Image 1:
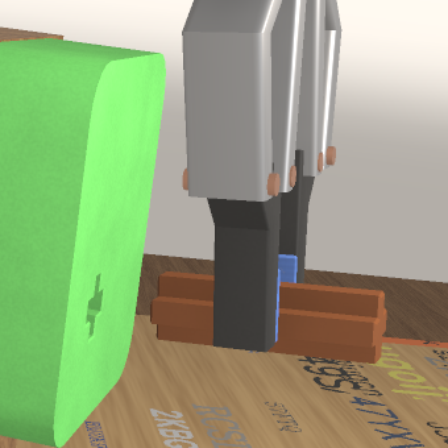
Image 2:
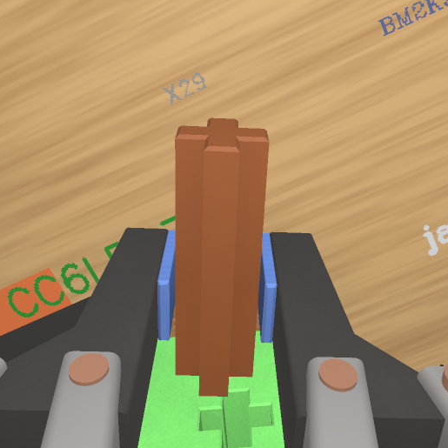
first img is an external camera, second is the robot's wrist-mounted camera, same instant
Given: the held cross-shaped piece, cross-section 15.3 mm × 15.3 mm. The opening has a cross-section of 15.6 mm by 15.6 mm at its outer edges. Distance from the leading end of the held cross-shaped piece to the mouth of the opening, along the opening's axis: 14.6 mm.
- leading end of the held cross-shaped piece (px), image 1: (160, 305)
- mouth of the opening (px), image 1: (95, 307)
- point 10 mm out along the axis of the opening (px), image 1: (136, 314)
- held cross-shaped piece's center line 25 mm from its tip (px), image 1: (264, 315)
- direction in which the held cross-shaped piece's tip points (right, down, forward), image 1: [-0.92, -0.08, 0.37]
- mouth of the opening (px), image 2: (235, 416)
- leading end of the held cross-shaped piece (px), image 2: (214, 367)
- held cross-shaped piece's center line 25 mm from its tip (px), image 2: (218, 263)
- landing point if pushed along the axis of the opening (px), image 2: (220, 426)
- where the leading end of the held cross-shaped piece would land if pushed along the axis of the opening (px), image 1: (100, 293)
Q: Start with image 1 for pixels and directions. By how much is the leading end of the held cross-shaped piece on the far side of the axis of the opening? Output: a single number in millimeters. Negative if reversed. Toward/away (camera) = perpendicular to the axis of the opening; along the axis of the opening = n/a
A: 2.4
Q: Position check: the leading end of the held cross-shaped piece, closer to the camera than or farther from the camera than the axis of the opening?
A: farther
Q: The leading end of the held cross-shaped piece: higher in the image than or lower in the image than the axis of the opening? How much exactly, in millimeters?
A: 3.2 mm higher
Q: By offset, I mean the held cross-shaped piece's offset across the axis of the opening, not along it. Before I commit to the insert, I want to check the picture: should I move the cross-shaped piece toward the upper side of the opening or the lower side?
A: Move it toward the lower side in the picture.
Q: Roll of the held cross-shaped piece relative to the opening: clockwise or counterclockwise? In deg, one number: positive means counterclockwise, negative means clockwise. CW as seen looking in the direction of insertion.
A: 0
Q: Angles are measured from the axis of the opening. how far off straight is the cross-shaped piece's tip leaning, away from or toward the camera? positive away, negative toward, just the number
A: +8°
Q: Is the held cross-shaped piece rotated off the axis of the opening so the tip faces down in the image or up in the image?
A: down
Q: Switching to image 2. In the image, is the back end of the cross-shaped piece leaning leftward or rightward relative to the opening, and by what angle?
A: Rightward, 6°
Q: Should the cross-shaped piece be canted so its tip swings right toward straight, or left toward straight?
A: Right
